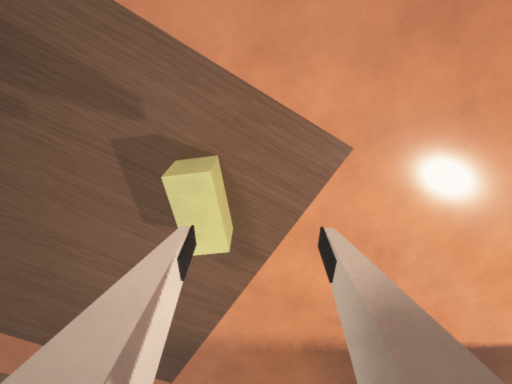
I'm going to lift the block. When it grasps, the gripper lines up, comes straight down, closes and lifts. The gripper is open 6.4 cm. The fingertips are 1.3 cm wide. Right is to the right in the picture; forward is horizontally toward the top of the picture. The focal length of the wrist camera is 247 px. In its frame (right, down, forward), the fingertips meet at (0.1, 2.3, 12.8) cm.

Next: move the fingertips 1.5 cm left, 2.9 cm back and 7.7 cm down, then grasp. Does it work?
No.

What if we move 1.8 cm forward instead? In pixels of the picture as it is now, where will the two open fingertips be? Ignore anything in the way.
(191, 205) and (323, 206)

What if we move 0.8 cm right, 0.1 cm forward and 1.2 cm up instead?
(205, 249) and (341, 250)
